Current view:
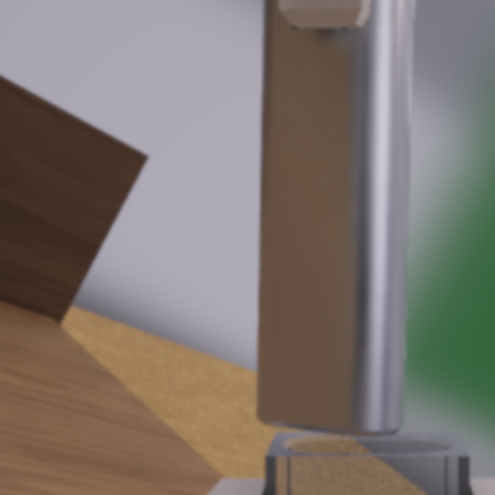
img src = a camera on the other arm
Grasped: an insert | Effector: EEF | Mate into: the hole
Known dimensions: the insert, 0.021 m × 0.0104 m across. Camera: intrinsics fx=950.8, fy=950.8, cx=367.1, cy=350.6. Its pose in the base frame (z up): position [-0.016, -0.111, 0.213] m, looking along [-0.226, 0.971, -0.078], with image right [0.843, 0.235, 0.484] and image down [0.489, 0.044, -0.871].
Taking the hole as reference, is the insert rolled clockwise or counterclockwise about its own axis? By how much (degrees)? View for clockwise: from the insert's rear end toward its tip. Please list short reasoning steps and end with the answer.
Across its tip, its midline runs from (271, 420) to (389, 435)
Matched to the hole, that would run from (253, 425) to (402, 429)
So it's rolled about 35° clockwise
Answer: 35° clockwise
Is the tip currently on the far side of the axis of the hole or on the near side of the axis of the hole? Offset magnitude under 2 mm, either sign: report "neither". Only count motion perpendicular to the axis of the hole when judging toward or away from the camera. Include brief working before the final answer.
Tip at (327, 427), hole at (367, 443)
Gap along the axis ≈ 3.1 mm
Pushed straight in, it lands at (328, 450)
Its miss has a component of 7.3 px to the near side
Scale that way ≈ 1.66 px/mm
Offset = 7.3 / 1.66 = 4.4 mm
Answer: Near side
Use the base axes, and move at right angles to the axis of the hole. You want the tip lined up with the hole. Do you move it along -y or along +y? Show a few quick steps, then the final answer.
Move right ≈ 5.2 mm, along [0.84, 0.25, 0.48]
Move to the far side ≈ 4.4 mm, along [-0.30, 0.95, 0.01]
y: 5.2 × 0.25 + 4.4 × 0.95 = 5.5 mm
Answer: +y
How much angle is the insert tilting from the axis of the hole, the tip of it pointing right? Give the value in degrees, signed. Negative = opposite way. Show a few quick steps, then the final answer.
Tip at (327, 427)
30 mm back along its center line: (332, 191)
If it were straight, that would be at (326, 190)
The difference has a component of 5.9 px right
At about 7.98 px/mm, that's 5.9 / 7.98 = 0.7 mm
Its rear end leans asin(0.7 / 30) = 1° that way, so its tip points left
Answer: -1
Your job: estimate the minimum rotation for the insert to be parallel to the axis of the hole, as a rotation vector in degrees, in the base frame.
[3, 0, 2]
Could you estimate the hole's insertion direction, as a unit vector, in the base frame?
[0.46, 0.16, -0.87]
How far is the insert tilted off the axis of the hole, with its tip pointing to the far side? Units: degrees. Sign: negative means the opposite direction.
-3
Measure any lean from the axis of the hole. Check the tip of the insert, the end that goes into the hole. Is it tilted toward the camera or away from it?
Toward the camera
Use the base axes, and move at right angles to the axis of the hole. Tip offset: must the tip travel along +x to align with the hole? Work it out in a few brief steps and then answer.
Move right ≈ 5.2 mm, along [0.84, 0.25, 0.48]
Move to the far side ≈ 4.4 mm, along [-0.30, 0.95, 0.01]
x: 5.2 × 0.84 + 4.4 × -0.3 = 3.0 mm
Answer: Yes
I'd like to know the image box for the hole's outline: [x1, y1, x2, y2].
[287, 435, 447, 452]
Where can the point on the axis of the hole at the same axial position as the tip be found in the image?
(367, 420)
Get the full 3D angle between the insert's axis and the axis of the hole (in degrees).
4
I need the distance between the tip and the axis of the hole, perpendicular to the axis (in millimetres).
6.8
